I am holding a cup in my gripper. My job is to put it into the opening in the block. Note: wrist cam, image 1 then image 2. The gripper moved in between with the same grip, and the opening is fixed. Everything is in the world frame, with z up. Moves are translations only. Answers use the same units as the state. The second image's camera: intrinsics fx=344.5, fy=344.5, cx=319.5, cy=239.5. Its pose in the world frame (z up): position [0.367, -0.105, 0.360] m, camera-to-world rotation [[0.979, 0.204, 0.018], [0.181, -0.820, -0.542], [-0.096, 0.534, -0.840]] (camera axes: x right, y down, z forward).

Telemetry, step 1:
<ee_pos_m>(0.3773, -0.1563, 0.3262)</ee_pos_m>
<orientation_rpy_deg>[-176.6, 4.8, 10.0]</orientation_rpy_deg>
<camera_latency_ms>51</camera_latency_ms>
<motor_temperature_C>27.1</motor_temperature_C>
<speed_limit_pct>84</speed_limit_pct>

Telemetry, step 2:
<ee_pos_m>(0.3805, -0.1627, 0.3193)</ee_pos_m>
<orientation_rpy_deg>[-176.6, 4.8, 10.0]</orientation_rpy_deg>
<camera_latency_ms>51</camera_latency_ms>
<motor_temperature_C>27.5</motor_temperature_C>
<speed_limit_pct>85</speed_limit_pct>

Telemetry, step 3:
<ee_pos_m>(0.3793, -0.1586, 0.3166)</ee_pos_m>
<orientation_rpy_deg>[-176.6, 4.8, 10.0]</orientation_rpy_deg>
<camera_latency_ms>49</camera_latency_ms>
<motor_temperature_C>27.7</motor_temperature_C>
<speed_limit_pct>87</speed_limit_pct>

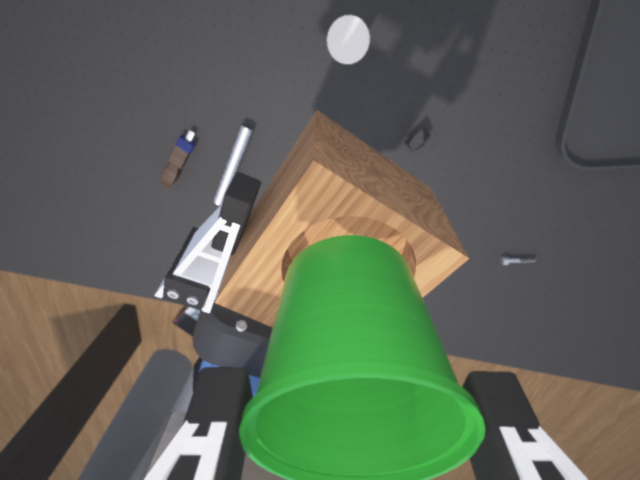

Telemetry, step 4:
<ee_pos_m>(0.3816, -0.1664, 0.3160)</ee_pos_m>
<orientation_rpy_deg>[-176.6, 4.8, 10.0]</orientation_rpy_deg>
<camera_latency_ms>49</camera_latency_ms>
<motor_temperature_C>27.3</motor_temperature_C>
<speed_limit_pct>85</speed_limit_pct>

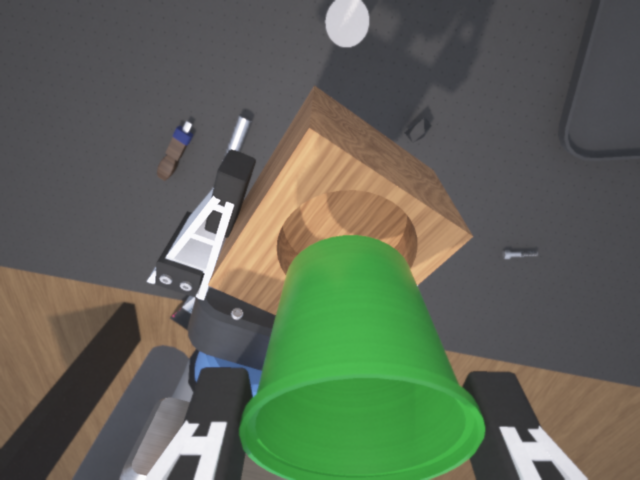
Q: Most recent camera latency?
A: 49 ms

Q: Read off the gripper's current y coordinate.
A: -0.1664

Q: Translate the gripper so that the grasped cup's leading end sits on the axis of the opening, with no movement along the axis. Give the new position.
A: (0.3813, -0.1641, 0.3161)
